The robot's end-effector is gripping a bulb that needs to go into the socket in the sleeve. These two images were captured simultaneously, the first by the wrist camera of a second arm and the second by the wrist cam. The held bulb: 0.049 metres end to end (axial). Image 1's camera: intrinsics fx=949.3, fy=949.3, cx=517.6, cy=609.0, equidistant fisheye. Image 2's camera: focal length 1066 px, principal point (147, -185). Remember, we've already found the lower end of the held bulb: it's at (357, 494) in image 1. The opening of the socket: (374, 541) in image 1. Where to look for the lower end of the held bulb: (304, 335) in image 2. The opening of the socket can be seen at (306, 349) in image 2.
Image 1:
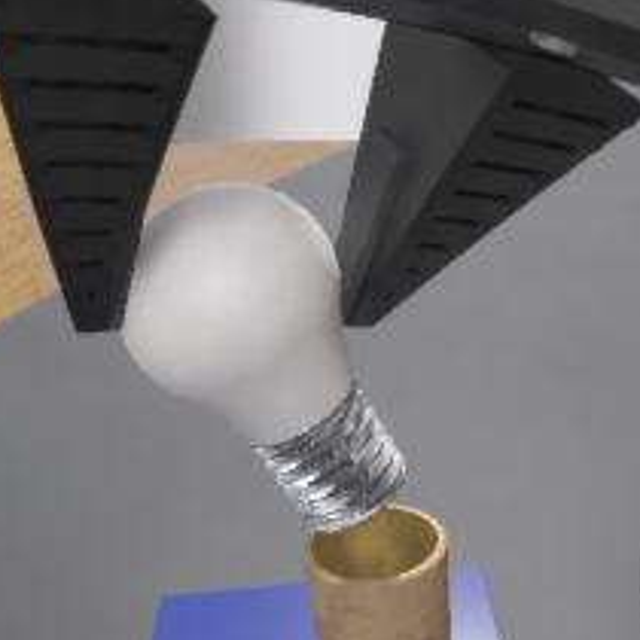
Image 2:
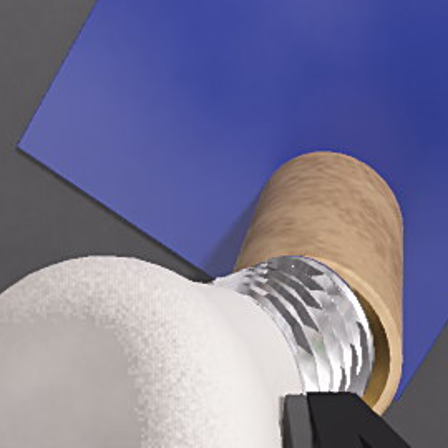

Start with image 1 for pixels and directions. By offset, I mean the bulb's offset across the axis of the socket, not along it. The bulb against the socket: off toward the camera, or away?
away
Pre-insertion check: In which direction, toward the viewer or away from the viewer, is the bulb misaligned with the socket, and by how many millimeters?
Away from the viewer, 4.1 mm
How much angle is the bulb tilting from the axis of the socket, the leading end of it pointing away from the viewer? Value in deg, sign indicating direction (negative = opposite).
3
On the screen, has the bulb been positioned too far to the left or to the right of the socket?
It has been positioned too far to the left.
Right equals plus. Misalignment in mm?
-1.8 mm
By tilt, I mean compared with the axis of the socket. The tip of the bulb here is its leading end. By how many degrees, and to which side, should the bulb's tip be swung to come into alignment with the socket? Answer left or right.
23 degrees, left
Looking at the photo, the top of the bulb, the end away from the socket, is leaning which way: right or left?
left
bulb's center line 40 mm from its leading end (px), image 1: (209, 264)
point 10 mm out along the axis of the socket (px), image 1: (368, 481)
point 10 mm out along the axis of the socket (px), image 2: (297, 398)
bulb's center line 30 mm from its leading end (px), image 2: (140, 427)
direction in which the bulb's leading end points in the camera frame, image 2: [0.58, 0.14, 0.81]
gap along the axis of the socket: 5.6 mm
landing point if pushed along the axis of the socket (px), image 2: (308, 310)
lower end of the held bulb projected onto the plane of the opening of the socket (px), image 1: (360, 527)
